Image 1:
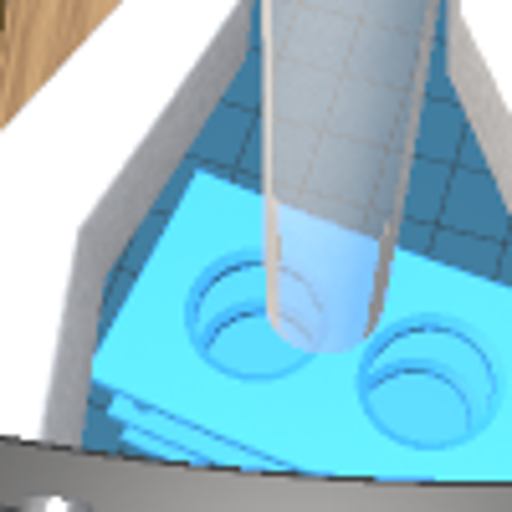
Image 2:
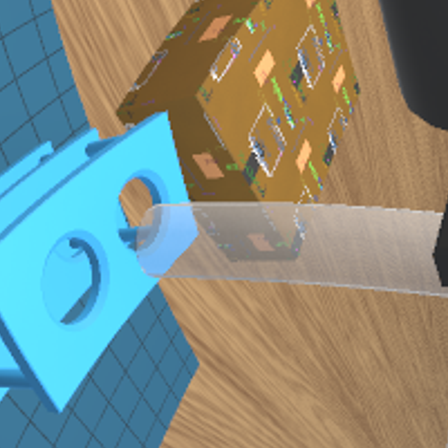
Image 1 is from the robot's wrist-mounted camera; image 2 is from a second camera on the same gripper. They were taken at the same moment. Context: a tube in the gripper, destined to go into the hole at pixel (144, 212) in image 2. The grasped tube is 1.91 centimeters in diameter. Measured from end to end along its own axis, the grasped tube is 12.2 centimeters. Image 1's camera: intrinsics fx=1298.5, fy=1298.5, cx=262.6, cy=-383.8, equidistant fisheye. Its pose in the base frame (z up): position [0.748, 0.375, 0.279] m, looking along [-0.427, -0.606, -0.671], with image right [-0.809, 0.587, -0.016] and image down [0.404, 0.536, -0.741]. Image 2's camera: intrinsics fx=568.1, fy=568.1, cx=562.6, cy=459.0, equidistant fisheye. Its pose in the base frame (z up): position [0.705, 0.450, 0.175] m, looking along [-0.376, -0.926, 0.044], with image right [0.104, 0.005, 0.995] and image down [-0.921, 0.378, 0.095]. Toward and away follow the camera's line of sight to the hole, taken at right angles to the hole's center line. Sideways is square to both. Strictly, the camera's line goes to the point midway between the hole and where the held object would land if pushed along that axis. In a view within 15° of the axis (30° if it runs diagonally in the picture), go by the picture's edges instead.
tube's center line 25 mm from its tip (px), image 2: (233, 241)
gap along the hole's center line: 10.6 mm
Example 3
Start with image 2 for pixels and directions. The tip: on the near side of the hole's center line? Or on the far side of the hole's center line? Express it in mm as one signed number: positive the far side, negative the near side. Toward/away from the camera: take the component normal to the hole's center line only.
-7.8
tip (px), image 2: (154, 240)
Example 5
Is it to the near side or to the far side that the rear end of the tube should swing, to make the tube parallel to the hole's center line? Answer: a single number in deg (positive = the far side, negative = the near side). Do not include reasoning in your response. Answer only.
-3
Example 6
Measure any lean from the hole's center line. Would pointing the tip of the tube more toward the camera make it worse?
Yes
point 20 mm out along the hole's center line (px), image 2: (199, 207)
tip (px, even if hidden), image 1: (324, 303)
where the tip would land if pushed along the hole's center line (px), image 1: (323, 321)
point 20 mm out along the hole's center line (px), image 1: (255, 277)
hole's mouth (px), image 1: (257, 313)
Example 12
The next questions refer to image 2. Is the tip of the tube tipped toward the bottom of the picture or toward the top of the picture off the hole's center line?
up
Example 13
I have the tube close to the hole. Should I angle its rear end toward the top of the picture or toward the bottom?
Top
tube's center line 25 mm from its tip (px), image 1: (330, 240)
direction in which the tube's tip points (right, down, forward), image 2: [-0.99, -0.12, -0.12]
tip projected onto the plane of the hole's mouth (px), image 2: (126, 243)
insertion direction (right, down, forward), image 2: [-0.99, -0.09, -0.04]
